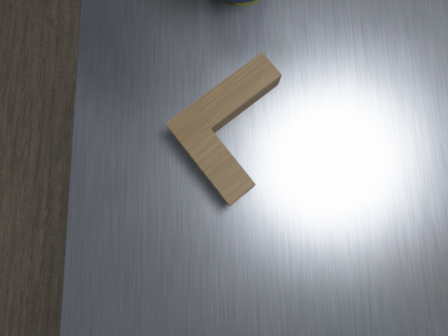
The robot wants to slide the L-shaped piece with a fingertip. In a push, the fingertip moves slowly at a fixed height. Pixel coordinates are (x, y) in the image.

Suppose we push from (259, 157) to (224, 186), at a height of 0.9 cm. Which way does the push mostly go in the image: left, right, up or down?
left

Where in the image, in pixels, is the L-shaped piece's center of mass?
(223, 126)

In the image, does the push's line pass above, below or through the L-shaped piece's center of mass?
Below it

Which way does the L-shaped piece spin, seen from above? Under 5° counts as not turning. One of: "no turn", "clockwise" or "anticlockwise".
clockwise
